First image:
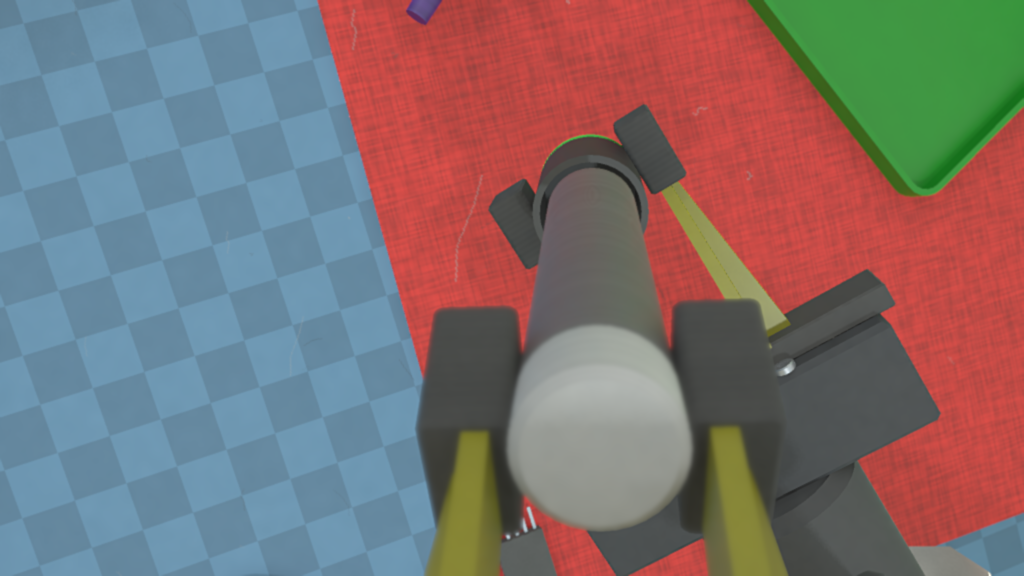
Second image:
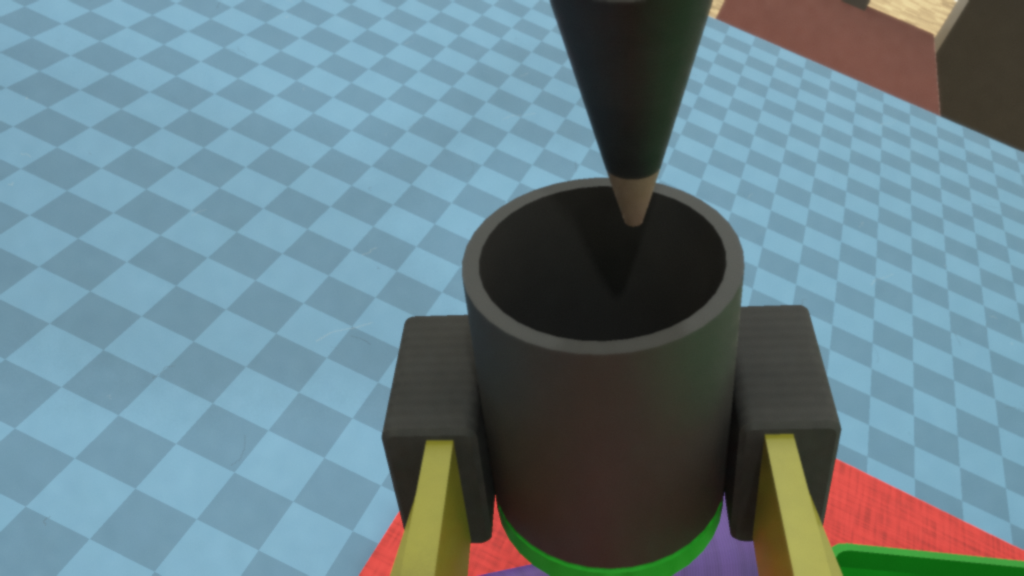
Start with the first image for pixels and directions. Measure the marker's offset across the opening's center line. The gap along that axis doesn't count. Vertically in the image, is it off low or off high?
High

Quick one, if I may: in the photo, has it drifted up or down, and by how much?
Up, 5 mm

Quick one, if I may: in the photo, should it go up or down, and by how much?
Down, 5 mm
